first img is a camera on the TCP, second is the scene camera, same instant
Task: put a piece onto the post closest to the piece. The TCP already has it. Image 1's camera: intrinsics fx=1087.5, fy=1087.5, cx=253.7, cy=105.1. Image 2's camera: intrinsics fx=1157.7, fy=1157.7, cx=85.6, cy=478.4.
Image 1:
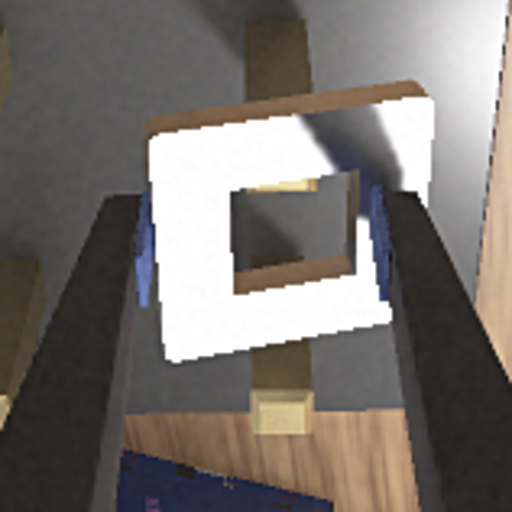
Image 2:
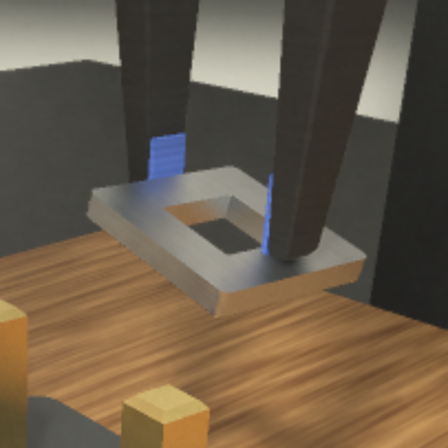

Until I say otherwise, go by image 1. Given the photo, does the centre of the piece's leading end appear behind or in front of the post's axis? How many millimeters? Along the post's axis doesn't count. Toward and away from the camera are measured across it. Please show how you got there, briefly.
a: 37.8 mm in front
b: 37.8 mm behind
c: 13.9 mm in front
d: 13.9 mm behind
Image 1: leading end at (285, 213), post at (281, 168)
Image 2: leading end at (222, 247), post at (166, 397)
Let g be the gap along the axis, d the offset away from image 1's camera, and s the offset to the right in image 1
s ≈ 0.4 mm
In image 1 it looks 7.4 mm out along the axis: 0.57 g + 0.82 d = 7.4
In image 2 it looks 34.0 mm out along the axis: 0.91 g - 0.3 d - 0.29 s = 34.0
Solving: g = 32.9 mm, d = -13.9 mm
Answer: c

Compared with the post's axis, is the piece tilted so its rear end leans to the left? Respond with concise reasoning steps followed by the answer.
Leading end at (285, 213)
10 mm back along its center line: (302, 249)
If it were straight, that would be at (287, 251)
The difference has a component of 14.9 px to the right
At about 6.3 px/mm, that's 14.9 / 6.3 = 2.4 mm
Its rear end leans asin(2.4 / 10) = 14° that way, so its leading end points to the left
Answer: No
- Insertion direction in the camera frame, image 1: [0.00, -0.52, 0.85]
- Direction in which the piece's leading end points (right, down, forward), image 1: [-0.24, -0.49, 0.84]
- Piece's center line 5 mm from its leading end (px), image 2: (228, 227)
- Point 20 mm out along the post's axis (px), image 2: (172, 315)
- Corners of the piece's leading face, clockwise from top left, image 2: (82, 214), (226, 188), (361, 280), (216, 319)
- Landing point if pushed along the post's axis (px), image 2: (209, 383)
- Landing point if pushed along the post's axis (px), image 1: (280, 109)
